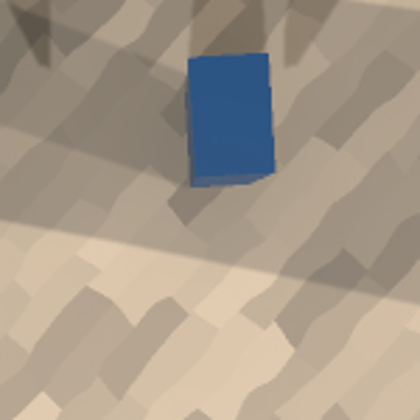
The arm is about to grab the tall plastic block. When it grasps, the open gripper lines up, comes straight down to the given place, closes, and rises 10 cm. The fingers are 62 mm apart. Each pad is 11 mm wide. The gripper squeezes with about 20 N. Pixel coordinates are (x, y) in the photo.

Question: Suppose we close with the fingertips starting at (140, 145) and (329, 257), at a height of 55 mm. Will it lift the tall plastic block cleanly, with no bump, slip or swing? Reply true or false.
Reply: false
